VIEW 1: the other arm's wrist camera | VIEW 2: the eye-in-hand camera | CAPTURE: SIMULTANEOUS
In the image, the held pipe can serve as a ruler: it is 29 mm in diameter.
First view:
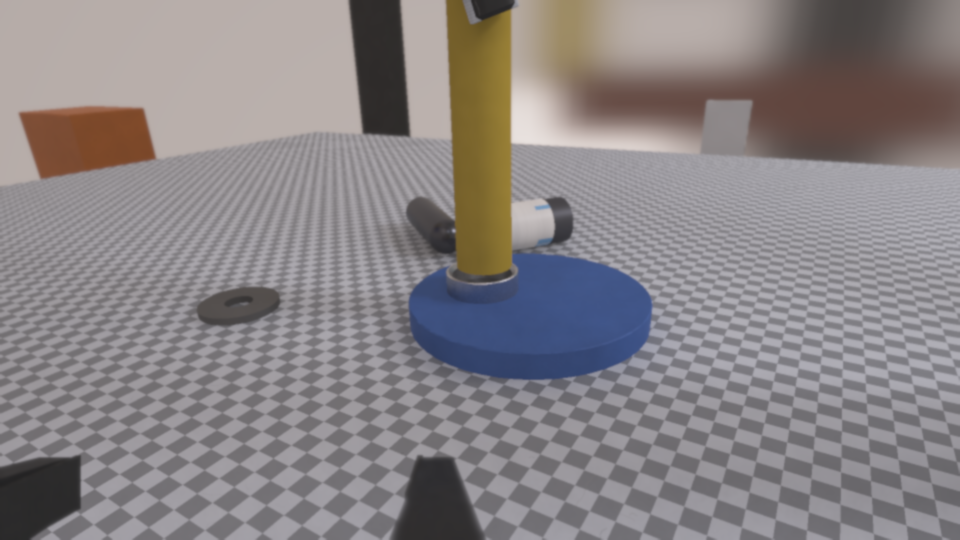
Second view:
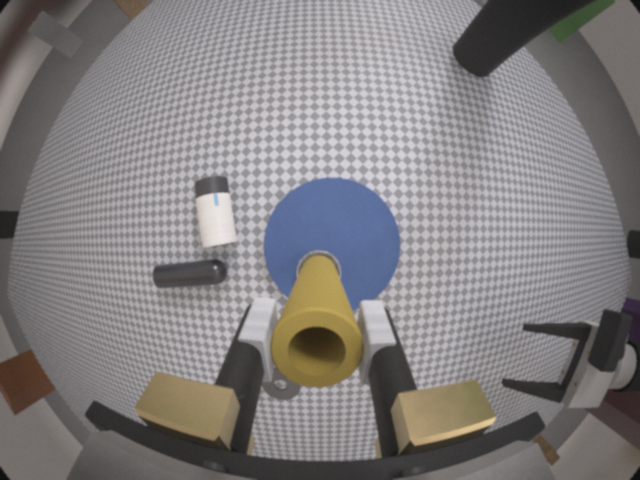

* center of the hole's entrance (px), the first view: [482, 269]
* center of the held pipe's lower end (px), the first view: [484, 264]
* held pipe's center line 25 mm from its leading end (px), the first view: [483, 219]
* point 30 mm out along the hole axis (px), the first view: [480, 214]
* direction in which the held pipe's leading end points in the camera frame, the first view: [0.03, 0.92, 0.39]
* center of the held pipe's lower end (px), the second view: [318, 272]
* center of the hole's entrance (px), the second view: [318, 273]
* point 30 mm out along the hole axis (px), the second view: [318, 281]
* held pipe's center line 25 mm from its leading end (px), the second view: [318, 278]
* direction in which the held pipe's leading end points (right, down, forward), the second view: [0.00, -0.05, 1.00]
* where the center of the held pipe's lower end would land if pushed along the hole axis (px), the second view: [318, 271]
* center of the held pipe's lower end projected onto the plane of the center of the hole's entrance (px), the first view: [484, 269]
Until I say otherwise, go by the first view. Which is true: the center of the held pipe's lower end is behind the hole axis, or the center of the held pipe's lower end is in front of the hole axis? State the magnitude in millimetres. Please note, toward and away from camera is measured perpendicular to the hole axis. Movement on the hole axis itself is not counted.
0.3 mm behind
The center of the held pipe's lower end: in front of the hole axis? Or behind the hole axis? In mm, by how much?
0.3 mm behind
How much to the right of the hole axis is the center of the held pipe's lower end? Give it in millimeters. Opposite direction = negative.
+1.2
